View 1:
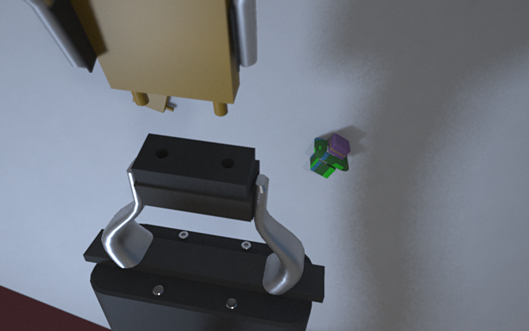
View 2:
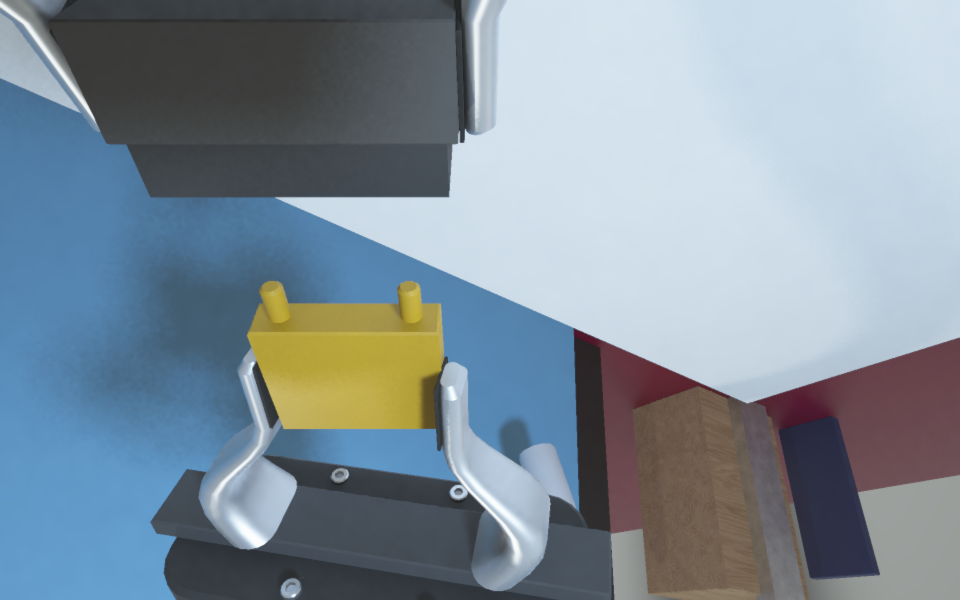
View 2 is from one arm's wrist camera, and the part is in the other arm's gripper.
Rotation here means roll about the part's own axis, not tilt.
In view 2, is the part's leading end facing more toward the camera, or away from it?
Toward
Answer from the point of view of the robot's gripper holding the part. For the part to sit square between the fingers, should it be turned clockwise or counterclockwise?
Counterclockwise
